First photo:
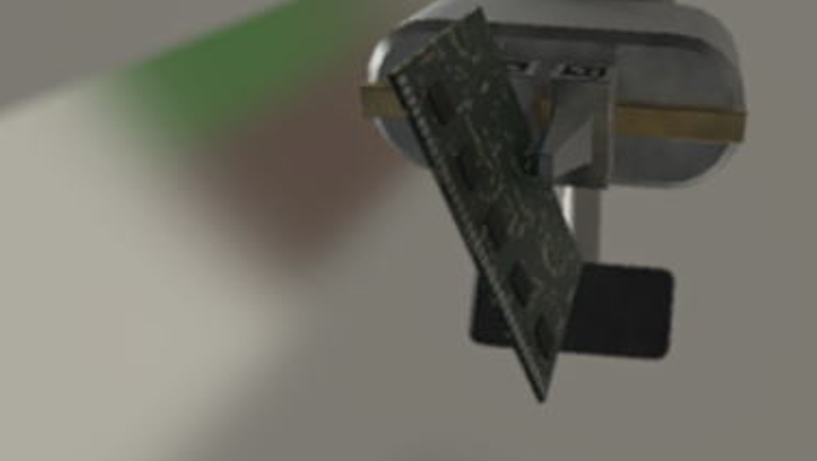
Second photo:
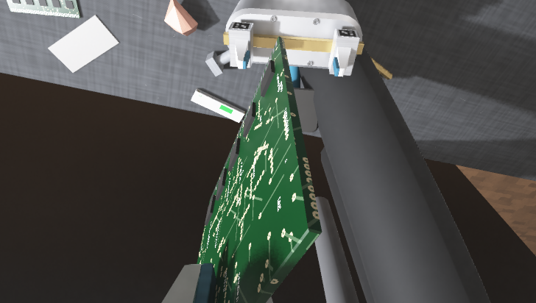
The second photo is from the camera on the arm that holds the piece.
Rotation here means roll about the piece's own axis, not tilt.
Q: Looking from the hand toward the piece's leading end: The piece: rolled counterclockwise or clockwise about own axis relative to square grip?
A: Clockwise
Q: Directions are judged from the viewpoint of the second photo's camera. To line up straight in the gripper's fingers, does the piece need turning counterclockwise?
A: Yes
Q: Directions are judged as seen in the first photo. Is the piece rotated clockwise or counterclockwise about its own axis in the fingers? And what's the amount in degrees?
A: 22 degrees counterclockwise
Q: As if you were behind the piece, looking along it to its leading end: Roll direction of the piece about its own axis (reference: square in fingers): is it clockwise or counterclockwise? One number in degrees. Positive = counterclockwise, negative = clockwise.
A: -22
